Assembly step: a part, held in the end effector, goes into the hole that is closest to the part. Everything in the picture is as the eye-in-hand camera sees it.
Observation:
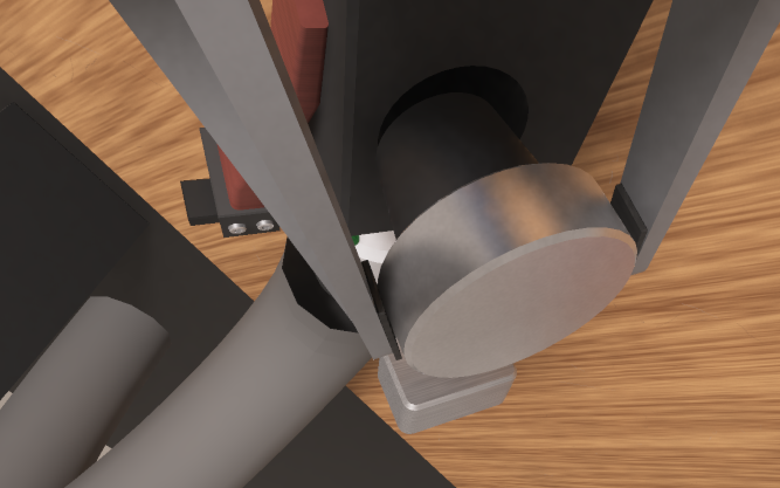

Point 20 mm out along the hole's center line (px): (486, 206)
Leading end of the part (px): (438, 148)
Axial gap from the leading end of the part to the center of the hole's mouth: 3 mm
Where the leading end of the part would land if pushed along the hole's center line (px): (434, 136)
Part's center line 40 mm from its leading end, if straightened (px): (505, 307)
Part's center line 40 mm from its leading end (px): (518, 303)
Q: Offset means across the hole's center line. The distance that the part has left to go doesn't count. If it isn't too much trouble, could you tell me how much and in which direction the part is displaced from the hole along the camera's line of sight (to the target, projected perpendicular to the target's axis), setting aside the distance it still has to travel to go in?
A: 2 mm toward the camera
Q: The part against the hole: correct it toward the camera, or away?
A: away
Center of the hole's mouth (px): (455, 134)
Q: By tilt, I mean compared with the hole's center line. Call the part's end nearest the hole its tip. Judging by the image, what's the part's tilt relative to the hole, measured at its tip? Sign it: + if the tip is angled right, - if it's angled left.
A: -3.8°
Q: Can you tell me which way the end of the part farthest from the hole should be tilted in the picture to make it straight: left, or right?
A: Left
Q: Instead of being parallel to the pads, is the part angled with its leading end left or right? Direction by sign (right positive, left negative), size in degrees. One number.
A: -4.0
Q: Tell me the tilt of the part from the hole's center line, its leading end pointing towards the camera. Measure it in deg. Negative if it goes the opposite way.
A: 1.0
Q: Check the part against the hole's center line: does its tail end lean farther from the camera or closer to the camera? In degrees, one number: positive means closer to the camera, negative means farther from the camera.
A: -1.0
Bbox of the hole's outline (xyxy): [377, 66, 528, 188]
